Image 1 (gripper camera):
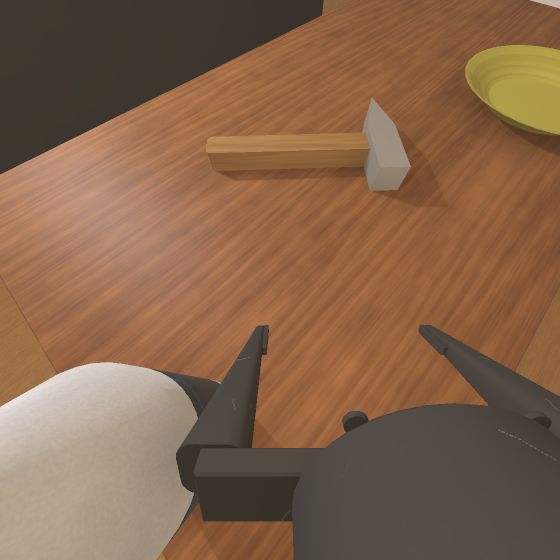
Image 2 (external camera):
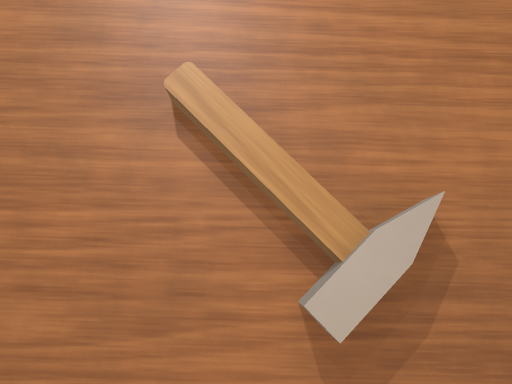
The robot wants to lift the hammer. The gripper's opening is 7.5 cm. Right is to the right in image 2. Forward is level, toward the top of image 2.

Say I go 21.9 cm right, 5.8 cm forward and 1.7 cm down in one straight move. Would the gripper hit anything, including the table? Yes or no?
No
